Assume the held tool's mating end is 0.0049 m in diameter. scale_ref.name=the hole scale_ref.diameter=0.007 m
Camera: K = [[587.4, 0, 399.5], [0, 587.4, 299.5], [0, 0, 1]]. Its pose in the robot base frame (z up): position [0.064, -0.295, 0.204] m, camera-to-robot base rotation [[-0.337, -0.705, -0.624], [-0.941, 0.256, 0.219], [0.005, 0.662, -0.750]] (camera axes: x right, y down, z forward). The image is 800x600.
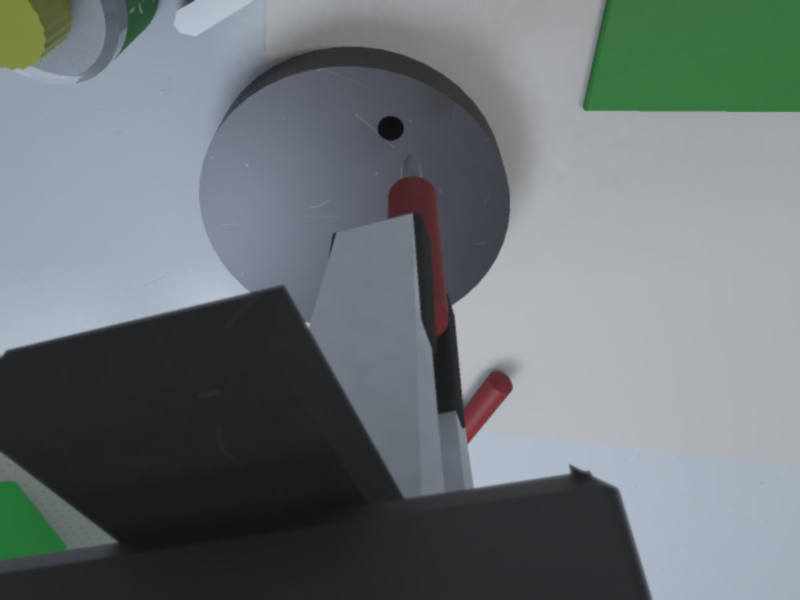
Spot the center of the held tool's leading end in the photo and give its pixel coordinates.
(410,153)
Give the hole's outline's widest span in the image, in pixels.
27
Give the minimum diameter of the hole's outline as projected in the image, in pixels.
25
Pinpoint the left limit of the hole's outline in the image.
(377,128)
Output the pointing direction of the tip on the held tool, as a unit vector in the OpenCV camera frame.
[0.00, -0.66, 0.75]
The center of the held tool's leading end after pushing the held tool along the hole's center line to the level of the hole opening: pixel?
(409,134)
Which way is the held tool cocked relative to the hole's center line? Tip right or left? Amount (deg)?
0°
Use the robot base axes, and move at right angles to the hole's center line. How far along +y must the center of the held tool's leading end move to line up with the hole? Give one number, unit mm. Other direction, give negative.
4.2
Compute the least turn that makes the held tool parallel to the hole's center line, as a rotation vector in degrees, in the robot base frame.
[0, 0, 0]
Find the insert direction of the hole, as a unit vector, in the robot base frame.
[0.00, 0.00, -1.00]
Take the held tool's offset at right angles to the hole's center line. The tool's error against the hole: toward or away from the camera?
Away
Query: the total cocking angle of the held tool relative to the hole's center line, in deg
0
